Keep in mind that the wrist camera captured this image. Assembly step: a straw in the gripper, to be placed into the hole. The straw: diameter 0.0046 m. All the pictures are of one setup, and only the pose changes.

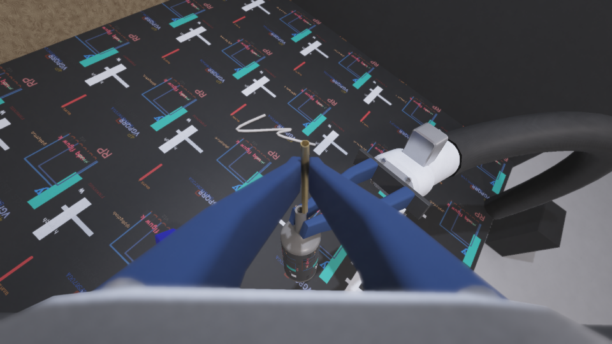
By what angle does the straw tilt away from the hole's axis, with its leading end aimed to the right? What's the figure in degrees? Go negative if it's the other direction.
1

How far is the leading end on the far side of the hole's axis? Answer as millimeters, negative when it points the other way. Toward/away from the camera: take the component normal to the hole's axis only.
-1

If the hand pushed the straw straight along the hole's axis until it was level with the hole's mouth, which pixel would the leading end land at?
(304,211)

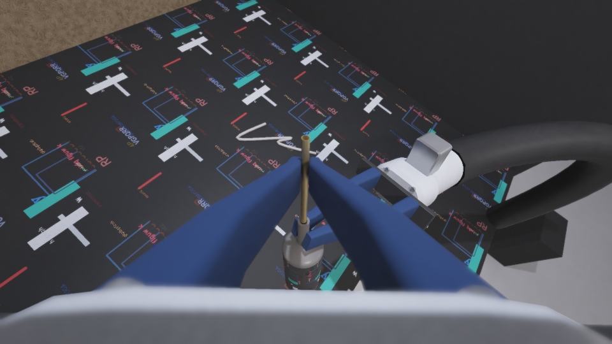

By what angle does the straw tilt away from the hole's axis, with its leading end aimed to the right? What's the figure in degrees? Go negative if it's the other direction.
0

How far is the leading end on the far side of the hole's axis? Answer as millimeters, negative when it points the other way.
0

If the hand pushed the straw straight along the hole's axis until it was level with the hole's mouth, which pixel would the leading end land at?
(303,221)

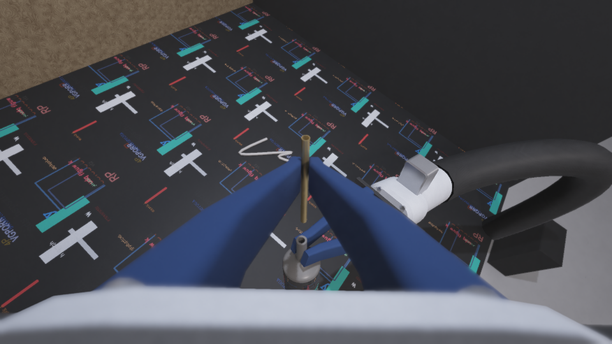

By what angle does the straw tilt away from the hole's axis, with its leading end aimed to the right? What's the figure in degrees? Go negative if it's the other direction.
0

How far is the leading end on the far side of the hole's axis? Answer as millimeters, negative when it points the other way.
-1

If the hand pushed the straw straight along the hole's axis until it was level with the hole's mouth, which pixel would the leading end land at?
(303,241)

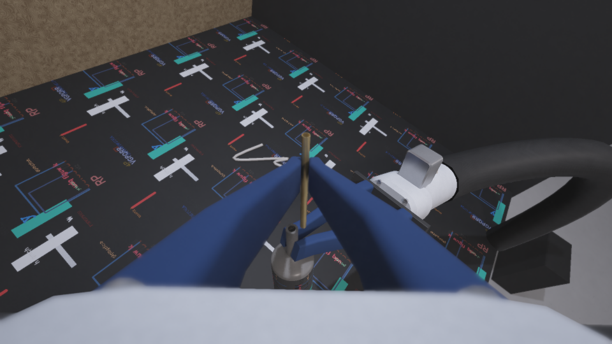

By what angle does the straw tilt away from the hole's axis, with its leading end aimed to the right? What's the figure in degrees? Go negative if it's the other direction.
0

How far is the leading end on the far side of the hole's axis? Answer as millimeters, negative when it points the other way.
2

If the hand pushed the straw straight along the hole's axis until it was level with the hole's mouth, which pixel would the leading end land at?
(303,226)

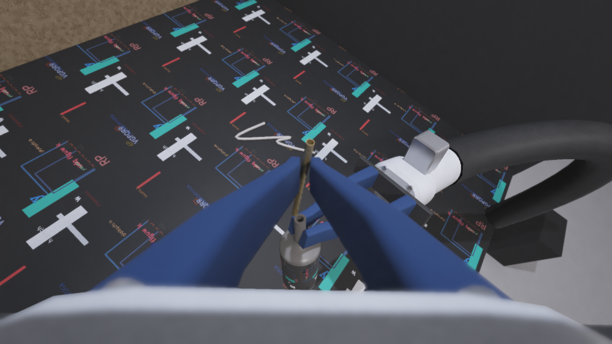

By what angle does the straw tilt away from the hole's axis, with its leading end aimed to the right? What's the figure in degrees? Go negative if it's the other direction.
-7

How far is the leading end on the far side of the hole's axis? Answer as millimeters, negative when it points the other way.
5

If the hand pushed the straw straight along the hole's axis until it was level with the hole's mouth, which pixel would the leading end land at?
(294,213)

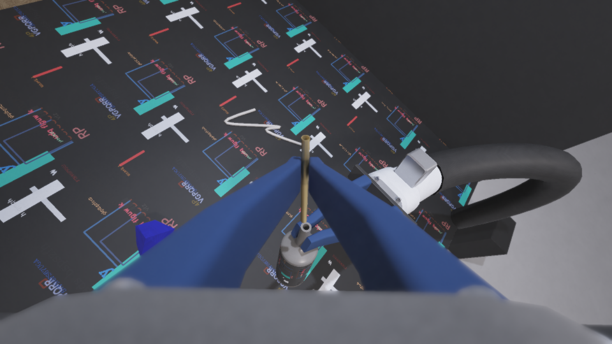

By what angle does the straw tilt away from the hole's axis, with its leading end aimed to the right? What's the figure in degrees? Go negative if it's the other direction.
8

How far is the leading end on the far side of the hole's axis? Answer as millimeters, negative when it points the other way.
-7

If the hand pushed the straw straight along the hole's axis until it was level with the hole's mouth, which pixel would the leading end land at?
(299,232)

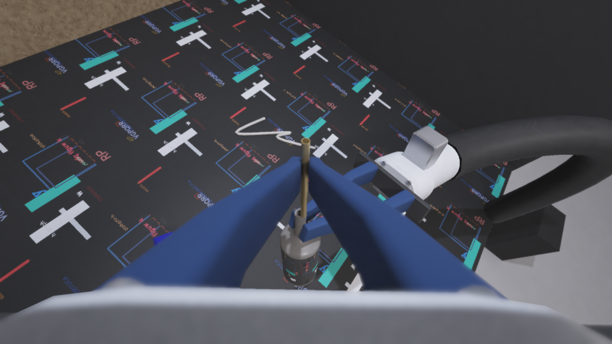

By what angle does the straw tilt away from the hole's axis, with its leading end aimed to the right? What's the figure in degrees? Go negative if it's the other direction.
0

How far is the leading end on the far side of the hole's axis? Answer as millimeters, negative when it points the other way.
-2

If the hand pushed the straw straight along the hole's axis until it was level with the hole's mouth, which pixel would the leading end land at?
(303,215)

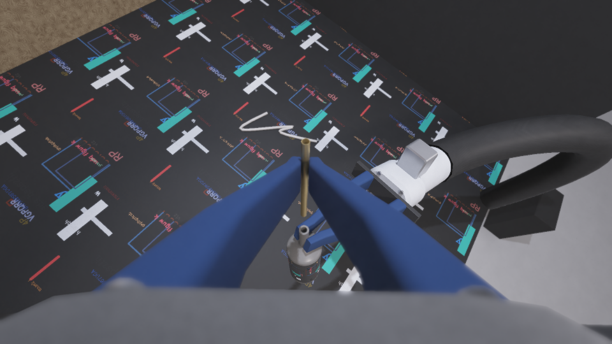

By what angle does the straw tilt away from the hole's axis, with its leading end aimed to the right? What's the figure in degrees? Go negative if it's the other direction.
-1

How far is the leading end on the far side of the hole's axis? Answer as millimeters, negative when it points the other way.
-4

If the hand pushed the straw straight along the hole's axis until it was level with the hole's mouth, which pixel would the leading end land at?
(304,234)
